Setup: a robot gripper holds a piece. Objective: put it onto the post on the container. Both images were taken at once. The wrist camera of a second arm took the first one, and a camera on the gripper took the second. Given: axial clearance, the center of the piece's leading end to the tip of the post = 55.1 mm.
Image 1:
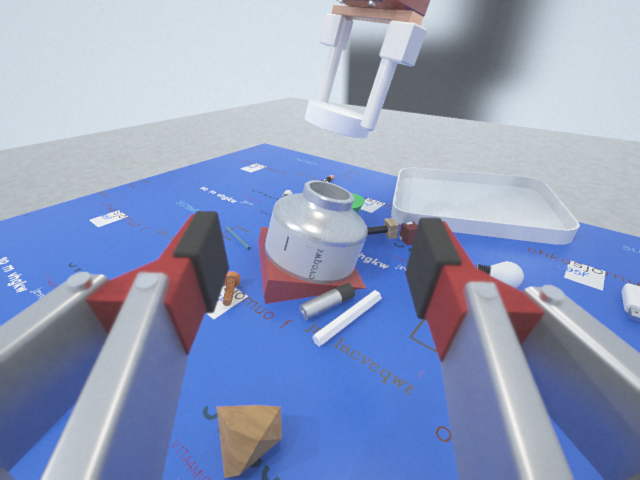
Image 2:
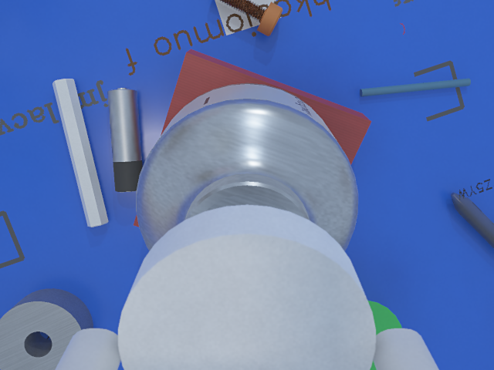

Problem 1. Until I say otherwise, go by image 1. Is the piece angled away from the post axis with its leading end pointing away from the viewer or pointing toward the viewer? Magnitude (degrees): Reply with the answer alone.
0 deg
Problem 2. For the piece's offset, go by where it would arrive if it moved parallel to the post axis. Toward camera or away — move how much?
8.6 mm away from the camera.
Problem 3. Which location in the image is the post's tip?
(329, 190)
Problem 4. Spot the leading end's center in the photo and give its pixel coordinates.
(336, 127)
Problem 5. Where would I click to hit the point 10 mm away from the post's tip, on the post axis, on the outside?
(333, 180)
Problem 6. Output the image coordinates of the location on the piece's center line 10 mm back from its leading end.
(339, 114)
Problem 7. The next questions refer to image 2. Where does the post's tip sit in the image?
(247, 244)
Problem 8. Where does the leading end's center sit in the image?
(246, 307)
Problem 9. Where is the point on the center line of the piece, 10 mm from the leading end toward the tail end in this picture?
(246, 336)
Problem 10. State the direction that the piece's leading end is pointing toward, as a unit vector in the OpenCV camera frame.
[0.00, -0.36, 0.93]
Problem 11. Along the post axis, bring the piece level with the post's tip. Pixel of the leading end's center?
(246, 210)
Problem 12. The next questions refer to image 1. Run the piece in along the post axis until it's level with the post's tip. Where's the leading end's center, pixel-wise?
(318, 190)
